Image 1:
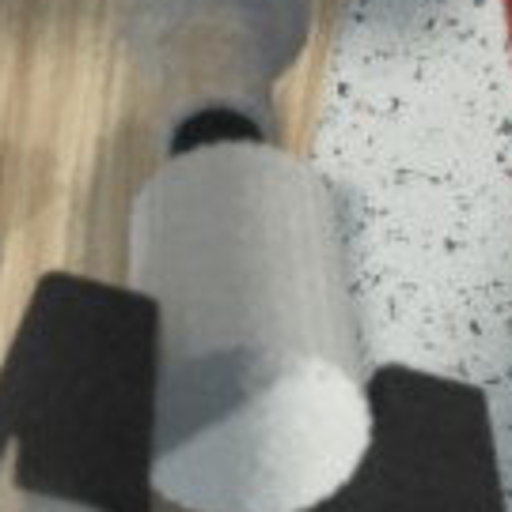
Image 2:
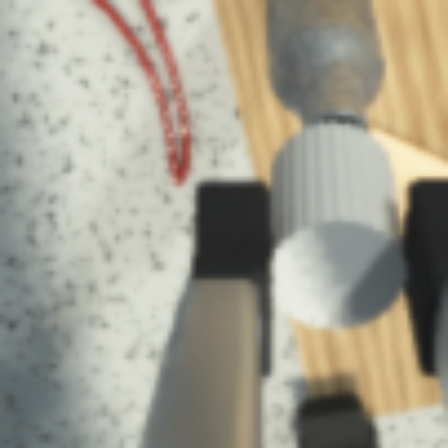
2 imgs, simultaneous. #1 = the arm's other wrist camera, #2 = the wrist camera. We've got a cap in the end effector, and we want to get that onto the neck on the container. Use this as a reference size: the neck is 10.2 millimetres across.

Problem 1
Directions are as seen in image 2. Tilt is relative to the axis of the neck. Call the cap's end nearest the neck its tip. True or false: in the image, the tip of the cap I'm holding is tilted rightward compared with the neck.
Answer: True
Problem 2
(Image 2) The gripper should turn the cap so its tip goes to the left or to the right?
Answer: So the tip goes to the left.
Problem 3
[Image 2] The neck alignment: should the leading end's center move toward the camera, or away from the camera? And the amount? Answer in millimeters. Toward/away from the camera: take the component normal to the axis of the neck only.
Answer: Away, 1 mm
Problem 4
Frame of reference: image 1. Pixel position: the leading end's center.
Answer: (233, 224)
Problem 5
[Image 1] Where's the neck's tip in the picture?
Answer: (218, 146)
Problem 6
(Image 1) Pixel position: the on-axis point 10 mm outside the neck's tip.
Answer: (219, 217)
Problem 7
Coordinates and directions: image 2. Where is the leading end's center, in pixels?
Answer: (331, 174)
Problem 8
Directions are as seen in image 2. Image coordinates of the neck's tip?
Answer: (337, 141)
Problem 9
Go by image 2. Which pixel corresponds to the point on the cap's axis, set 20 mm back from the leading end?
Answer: (336, 258)
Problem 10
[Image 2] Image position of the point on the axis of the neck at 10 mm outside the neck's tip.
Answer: (342, 177)
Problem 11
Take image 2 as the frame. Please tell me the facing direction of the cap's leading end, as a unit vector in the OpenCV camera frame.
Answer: [-0.02, -0.36, 0.93]
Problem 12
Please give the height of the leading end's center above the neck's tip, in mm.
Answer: 10 mm
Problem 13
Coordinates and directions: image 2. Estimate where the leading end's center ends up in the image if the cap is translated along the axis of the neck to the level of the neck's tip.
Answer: (327, 138)
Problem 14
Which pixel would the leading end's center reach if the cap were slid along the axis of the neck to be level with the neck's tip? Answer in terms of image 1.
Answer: (231, 154)
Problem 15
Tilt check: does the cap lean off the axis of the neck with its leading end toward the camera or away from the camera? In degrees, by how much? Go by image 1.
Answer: Toward, 1 deg
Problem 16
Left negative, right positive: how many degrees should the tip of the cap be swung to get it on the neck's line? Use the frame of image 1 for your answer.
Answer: 2°
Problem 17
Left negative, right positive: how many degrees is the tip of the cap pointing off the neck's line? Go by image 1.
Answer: -2°
